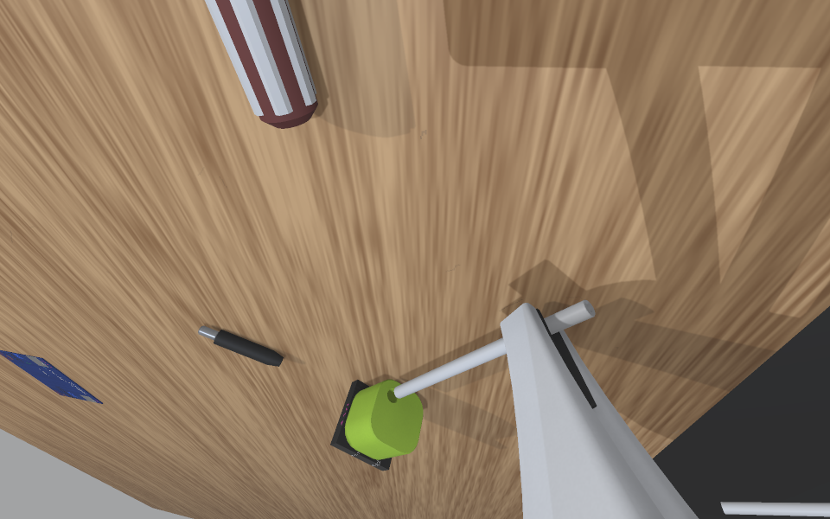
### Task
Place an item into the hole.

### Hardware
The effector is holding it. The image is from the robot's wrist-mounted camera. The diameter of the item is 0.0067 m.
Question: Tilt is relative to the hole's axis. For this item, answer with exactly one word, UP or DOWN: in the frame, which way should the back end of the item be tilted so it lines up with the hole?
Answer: DOWN
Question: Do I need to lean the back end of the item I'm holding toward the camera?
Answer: No.
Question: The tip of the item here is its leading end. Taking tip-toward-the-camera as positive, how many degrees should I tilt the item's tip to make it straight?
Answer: 2 degrees
